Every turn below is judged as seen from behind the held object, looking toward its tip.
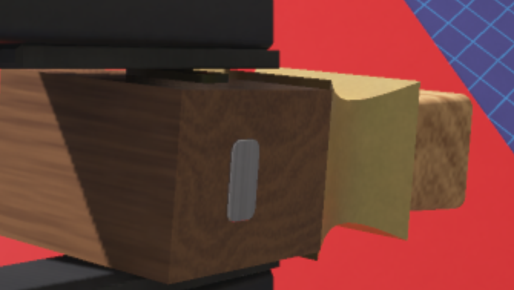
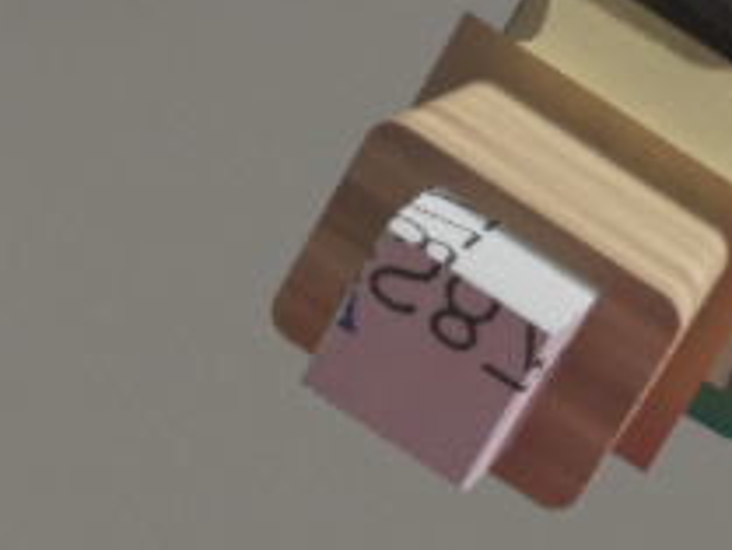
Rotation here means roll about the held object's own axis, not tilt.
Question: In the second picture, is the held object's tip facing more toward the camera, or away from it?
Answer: Toward
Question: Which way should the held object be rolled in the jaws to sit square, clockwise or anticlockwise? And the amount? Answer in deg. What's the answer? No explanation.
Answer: 5° anticlockwise
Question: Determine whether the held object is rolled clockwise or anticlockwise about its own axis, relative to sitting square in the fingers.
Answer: Clockwise
